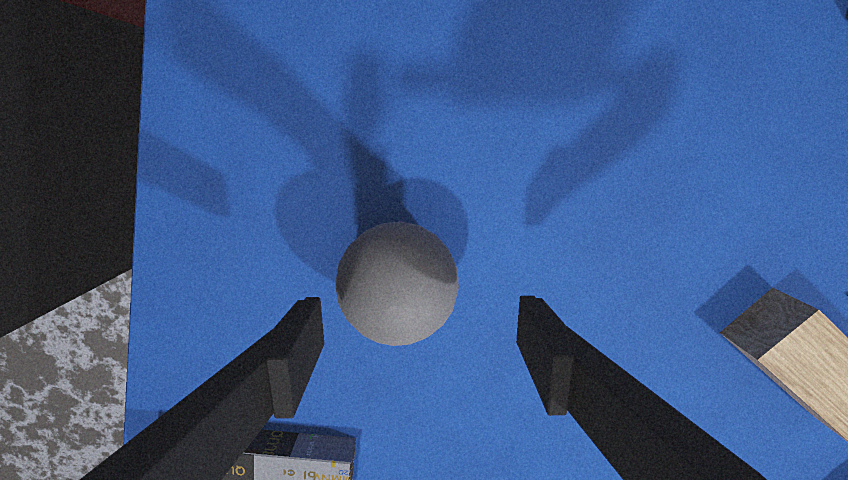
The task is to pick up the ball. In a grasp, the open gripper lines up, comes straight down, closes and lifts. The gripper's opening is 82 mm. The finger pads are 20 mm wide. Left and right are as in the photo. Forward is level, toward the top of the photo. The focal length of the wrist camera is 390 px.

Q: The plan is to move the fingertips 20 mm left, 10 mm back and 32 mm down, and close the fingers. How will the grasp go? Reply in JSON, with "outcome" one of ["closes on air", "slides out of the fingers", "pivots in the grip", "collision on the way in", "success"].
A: {"outcome": "success"}

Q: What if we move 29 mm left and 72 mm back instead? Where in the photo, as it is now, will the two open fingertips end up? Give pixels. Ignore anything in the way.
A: [272, 456] and [445, 454]

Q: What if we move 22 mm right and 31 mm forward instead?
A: [372, 251] and [578, 250]
